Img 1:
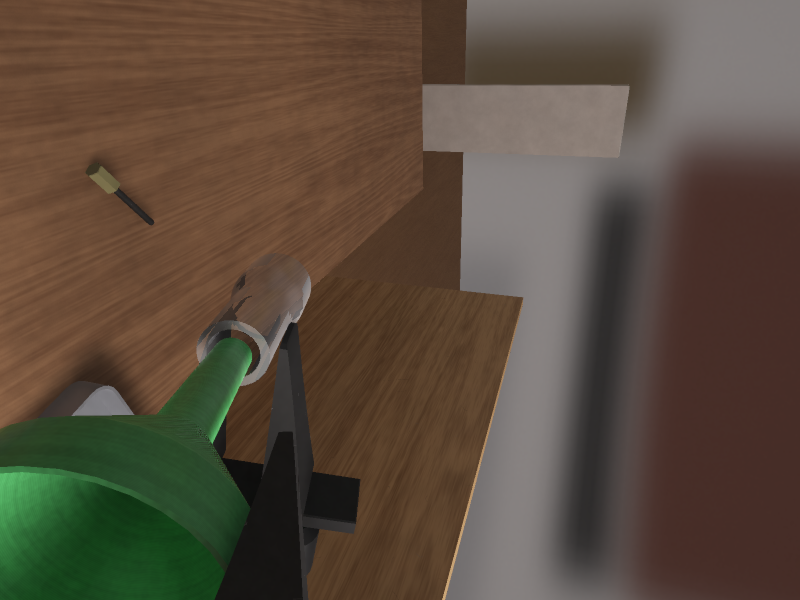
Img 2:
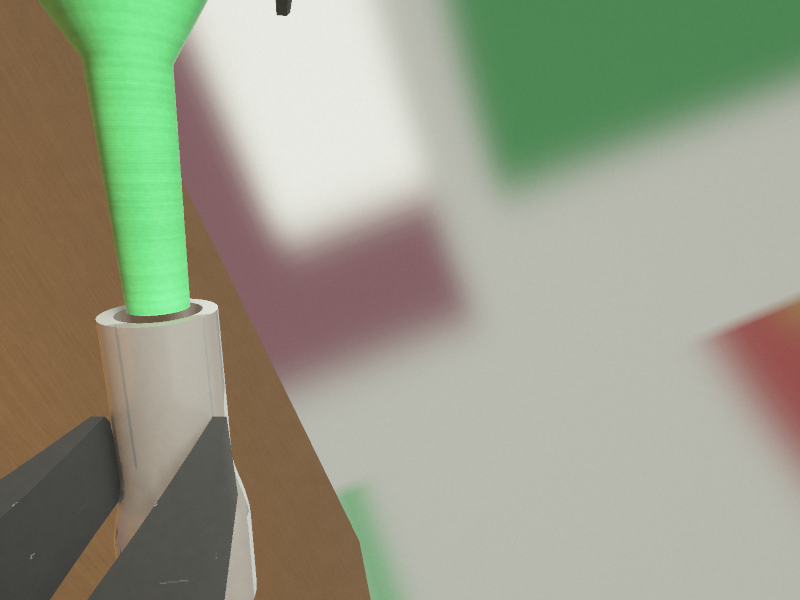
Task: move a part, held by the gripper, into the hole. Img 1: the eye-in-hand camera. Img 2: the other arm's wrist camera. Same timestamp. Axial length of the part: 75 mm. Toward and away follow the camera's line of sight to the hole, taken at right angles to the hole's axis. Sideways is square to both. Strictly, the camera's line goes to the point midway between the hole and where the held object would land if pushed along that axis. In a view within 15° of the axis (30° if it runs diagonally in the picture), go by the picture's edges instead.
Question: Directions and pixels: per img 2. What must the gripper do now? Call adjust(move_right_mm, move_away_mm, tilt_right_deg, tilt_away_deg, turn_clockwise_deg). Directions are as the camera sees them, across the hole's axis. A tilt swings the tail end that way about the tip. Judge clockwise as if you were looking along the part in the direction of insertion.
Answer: adjust(0.0, 0.0, 0, 0, 0)
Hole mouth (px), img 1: (233, 354)
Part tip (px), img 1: (232, 355)
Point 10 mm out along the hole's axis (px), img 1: (221, 372)
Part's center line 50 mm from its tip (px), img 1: (149, 484)
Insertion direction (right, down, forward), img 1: [-0.03, -0.34, 0.94]
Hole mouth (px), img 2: (159, 311)
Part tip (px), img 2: (158, 308)
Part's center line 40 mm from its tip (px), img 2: (127, 48)
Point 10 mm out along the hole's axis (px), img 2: (152, 252)
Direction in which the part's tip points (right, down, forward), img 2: [0.00, 0.97, 0.25]
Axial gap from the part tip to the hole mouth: 1 mm
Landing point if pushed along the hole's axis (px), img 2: (159, 311)
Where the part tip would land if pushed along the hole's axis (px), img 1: (233, 354)
